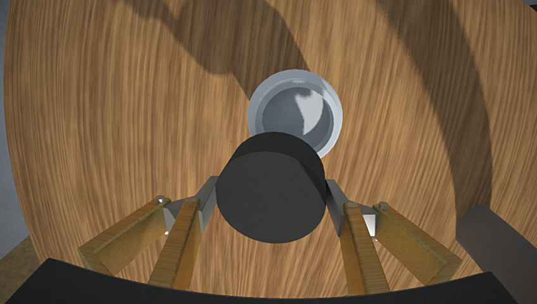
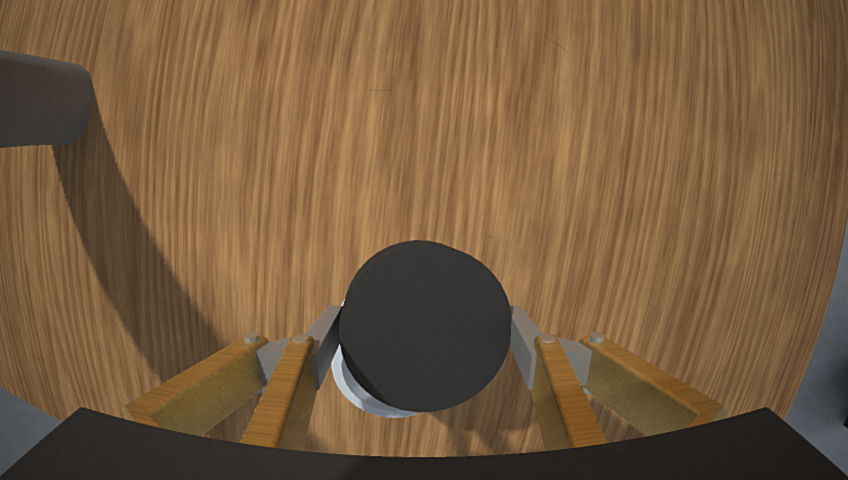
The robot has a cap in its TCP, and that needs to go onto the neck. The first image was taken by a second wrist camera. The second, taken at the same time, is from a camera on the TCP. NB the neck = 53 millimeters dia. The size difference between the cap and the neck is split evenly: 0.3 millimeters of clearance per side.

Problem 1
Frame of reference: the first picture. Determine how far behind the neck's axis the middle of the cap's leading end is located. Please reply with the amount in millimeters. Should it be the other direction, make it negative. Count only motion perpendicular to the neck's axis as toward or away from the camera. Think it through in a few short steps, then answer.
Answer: The first picture: leading end at [276, 177], neck at [298, 123]
The second picture: leading end at [418, 314], neck at [391, 370]
Let g be the gap along the axis, d the offset away from the first picture's camera, and s the offset to the right in the first picture
s ≈ -17.4 mm
In the first picture it looks 23.5 mm out along the axis: 0.21 g + 0.94 d + 0.26 s = 23.5
In the second picture it looks -22.7 mm out along the axis: 0.5 g - 0.82 d + 0.29 s = -22.7
Solving: g = 9.9 mm, d = 27.6 mm
Final answer: 27.6
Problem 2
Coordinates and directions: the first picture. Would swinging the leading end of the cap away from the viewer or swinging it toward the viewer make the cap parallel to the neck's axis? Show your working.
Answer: Leading end at [276, 177]
20 mm back along its center line: [270, 196]
If it were straight, that would be at [276, 192]
The difference has a component of 3.7 px away from the viewer
At about 1.72 px/mm, that's 3.7 / 1.72 = 2.2 mm
Its rear end leans asin(2.2 / 20) = 6° that way, so its leading end points toward the viewer
Final answer: away
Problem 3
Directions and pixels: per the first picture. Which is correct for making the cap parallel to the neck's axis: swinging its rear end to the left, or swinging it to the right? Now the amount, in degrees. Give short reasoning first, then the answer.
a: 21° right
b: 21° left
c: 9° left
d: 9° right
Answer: Leading end at [276, 177]
20 mm back along its center line: [270, 196]
If it were straight, that would be at [276, 192]
The difference has a component of 5.9 px to the left
At about 1.92 px/mm, that's 5.9 / 1.92 = 3.1 mm
Its rear end leans asin(3.1 / 20) = 9° that way, so its leading end points to the right
Final answer: d
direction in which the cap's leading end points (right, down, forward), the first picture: [0.16, -0.42, 0.89]
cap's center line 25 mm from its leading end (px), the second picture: [427, 332]
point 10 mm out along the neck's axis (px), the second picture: [389, 382]
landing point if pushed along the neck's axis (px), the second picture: [418, 305]
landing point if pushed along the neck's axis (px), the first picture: [276, 171]
